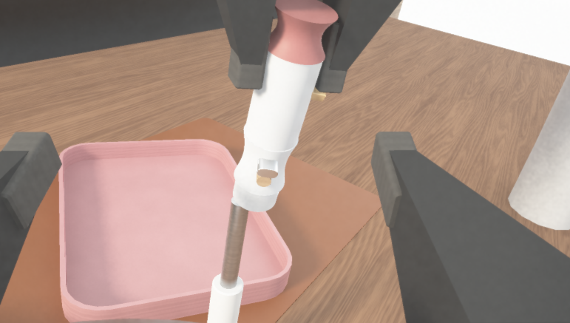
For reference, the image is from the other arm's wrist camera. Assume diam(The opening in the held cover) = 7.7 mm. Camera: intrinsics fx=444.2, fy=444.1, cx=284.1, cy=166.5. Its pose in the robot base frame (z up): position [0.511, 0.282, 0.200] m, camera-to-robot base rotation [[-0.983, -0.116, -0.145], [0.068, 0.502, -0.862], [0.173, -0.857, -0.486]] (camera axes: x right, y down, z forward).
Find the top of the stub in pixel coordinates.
(240, 201)
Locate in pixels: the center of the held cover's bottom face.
(254, 196)
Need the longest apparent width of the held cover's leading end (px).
44 px
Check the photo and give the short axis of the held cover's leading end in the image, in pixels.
30 px
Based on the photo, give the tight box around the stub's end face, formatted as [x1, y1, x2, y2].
[231, 195, 250, 206]
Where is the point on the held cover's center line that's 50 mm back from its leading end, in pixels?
(286, 79)
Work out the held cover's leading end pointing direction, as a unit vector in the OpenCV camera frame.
[-0.23, 0.74, 0.63]
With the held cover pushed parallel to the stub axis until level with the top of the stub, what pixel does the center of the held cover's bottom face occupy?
(253, 204)
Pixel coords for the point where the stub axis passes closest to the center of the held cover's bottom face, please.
(242, 192)
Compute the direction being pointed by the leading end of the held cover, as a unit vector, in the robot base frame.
[0.05, -0.18, -0.98]
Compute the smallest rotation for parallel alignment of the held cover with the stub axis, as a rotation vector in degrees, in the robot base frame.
[11, 3, 0]
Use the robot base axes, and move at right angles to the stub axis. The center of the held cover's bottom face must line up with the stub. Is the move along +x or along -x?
+x
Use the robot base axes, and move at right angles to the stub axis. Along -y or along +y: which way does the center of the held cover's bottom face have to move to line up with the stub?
-y
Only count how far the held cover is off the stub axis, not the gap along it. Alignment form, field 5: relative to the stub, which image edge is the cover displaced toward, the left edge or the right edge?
Right edge
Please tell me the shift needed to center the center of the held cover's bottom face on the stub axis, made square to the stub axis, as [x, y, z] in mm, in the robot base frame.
[4.6, -1.4, 0.0]
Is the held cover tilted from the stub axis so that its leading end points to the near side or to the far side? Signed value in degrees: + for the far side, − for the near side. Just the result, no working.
10.4
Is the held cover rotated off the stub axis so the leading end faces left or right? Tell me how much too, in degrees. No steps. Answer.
Left, 3.9°
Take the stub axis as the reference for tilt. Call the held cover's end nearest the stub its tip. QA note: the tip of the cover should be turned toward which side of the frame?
Right
